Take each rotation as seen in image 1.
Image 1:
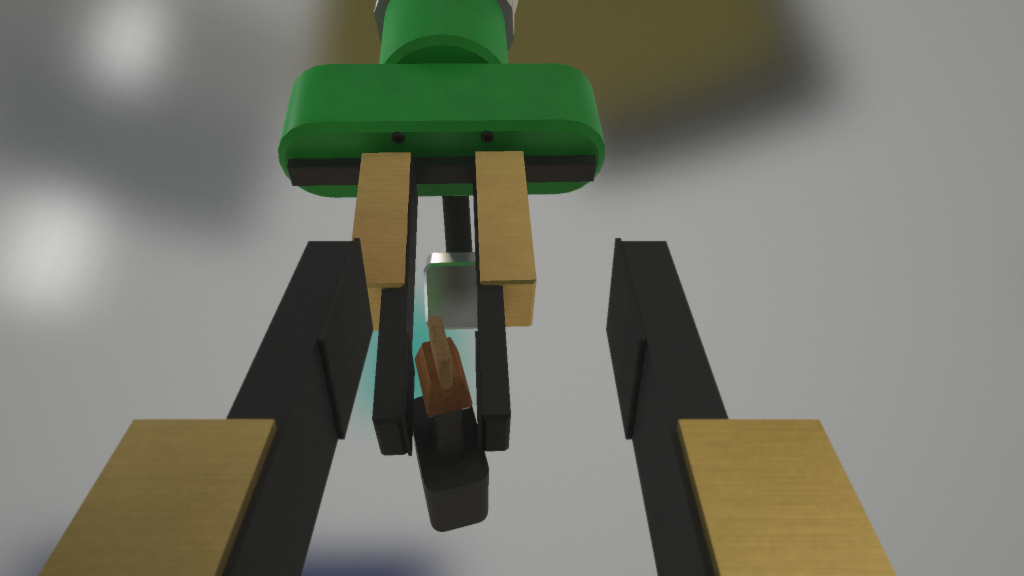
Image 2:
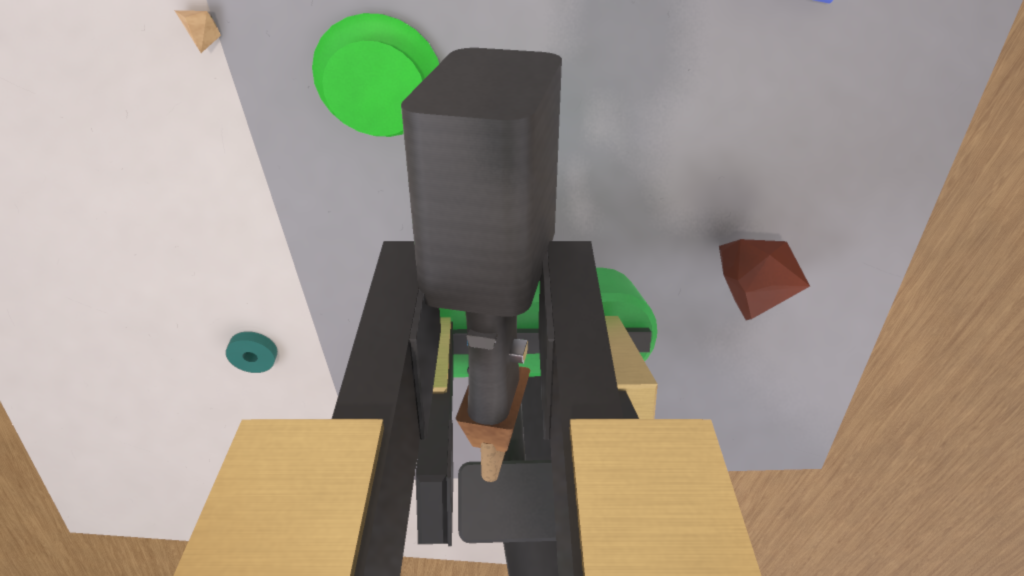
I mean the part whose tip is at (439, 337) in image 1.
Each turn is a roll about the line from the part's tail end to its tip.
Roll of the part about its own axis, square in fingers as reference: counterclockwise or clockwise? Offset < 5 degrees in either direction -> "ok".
Counterclockwise
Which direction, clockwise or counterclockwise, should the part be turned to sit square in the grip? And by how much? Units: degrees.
12 degrees clockwise
